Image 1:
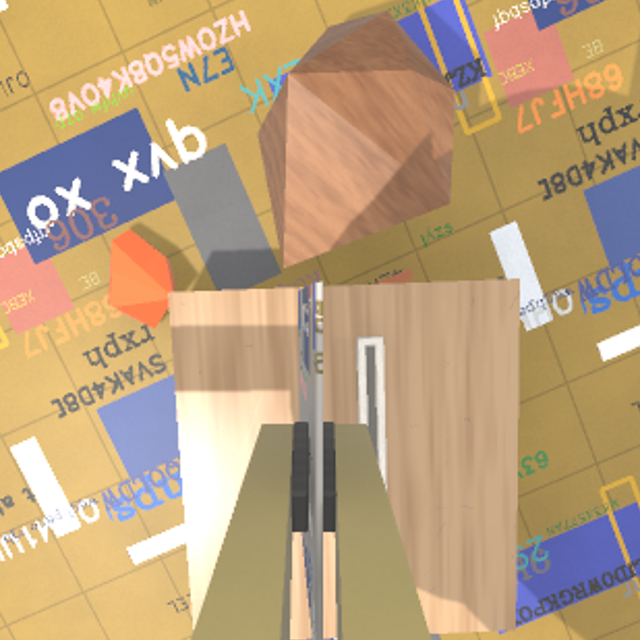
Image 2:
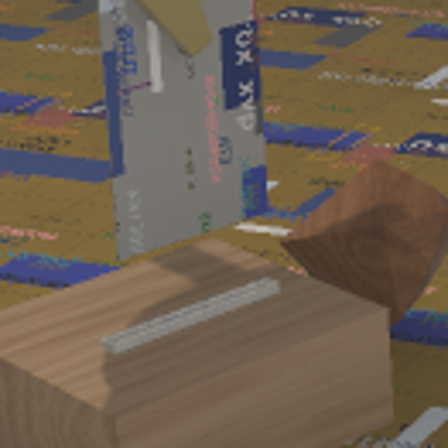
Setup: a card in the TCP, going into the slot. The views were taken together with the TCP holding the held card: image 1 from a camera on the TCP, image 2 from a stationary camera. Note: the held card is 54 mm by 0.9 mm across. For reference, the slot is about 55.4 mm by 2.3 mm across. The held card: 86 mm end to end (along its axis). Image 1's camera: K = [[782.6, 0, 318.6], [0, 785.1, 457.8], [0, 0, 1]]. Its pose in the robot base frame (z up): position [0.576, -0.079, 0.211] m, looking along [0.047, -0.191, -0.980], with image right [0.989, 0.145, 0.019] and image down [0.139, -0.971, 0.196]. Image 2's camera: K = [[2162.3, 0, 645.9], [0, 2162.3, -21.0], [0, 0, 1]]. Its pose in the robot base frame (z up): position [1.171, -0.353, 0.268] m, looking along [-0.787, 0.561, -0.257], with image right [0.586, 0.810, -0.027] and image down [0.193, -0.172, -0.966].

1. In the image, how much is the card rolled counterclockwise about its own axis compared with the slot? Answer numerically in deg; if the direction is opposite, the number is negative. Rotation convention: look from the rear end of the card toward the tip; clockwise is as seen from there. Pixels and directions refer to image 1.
-2
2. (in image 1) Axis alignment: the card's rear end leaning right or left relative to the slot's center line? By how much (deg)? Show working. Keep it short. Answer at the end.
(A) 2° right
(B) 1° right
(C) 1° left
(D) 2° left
Tip at (300, 405)
50 mm back along its center line: (309, 442)
If it were straight, that would be at (299, 442)
The difference has a component of 9.2 px right
At about 5.62 px/mm, that's 9.2 / 5.62 = 1.6 mm
Its rear end leans asin(1.6 / 50) = 2° that way, so its tip points left
Answer: A
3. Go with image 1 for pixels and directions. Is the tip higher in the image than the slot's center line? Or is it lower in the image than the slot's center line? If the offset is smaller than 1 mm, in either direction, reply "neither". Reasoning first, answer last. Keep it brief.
Tip at (300, 405), slot at (373, 452)
Gap along the axis ≈ 14.2 mm
Pushed straight in, it lands at (301, 398)
Its miss has a component of 54.8 px up in the image
Scale that way ≈ 3.81 px/mm
Offset = 54.8 / 3.81 = 14.4 mm
Answer: Higher
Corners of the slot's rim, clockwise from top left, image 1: (365, 346), (375, 346), (380, 553), (371, 554)
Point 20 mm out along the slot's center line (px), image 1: (380, 468)
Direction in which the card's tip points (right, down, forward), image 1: [-0.05, -0.20, 0.98]
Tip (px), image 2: (194, 236)
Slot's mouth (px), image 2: (192, 309)
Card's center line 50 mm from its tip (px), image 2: (184, 82)
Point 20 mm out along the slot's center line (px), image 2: (187, 246)
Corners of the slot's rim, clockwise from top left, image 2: (111, 337), (264, 280), (269, 282), (115, 339)
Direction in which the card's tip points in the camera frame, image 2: [0.00, 0.96, 0.28]
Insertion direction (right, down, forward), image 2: [0.03, 0.97, 0.26]
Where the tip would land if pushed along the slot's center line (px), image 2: (198, 278)
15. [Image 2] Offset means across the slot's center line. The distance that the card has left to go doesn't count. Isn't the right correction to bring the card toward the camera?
Yes
